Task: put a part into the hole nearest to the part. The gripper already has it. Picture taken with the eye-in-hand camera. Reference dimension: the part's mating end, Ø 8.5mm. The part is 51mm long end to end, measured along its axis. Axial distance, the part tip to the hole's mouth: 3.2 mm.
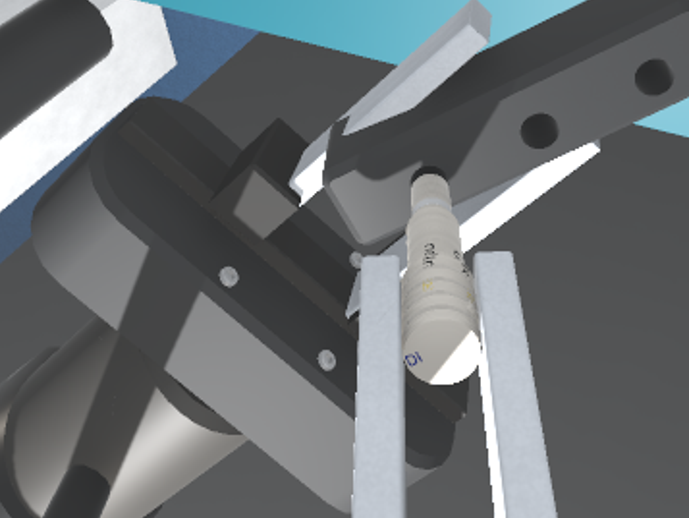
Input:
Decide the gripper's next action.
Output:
It's lined up and straight, so slide it straight in.
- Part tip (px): x=430, y=190
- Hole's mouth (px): x=429, y=183
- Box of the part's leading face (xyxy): [412, 174, 448, 206]
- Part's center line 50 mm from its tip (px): x=441, y=348
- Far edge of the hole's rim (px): x=430, y=200
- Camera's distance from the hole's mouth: 18.4 cm
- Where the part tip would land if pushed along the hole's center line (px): x=429, y=183
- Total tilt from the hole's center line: 0°
